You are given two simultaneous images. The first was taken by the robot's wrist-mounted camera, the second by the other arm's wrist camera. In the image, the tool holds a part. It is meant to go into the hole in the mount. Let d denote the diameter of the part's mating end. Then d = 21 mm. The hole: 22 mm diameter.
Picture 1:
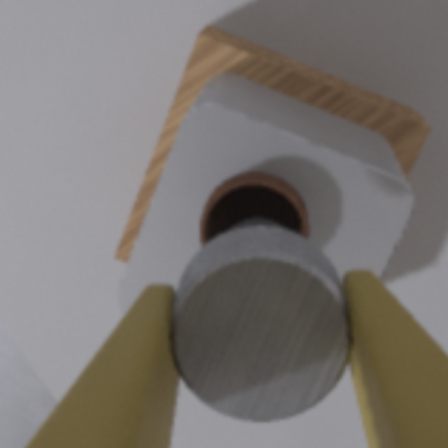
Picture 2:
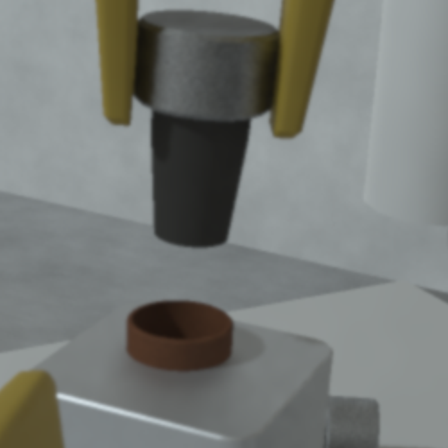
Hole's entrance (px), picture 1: (253, 232)
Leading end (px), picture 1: (258, 258)
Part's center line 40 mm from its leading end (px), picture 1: (260, 328)
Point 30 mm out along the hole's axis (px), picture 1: (248, 274)
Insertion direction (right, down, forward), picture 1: [0.09, -0.33, 0.94]
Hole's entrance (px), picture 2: (180, 319)
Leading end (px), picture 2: (191, 235)
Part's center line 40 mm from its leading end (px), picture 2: (207, 51)
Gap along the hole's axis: 20.2 mm
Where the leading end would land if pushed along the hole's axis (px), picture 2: (187, 319)
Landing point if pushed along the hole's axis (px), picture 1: (261, 231)
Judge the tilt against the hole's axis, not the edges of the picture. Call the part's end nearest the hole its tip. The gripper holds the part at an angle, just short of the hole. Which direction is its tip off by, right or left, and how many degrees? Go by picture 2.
Left, 2 degrees
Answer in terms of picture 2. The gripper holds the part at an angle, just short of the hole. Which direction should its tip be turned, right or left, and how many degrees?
Right, 2 degrees
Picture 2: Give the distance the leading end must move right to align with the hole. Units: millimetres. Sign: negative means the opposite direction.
-1.6
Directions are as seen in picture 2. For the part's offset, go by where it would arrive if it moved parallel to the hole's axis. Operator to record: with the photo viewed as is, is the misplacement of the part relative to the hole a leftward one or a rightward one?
Rightward
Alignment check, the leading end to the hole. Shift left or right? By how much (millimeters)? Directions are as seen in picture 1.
Left, 1.5 mm
